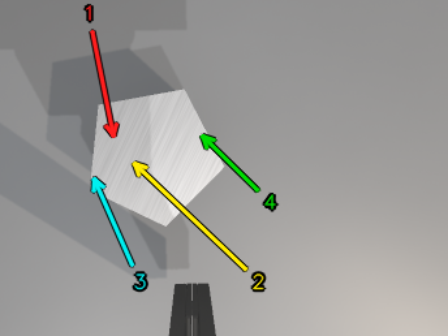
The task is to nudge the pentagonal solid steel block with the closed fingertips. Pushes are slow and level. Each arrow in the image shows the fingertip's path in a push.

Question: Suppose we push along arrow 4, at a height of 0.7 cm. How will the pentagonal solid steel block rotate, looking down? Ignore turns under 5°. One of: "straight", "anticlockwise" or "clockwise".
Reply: anticlockwise
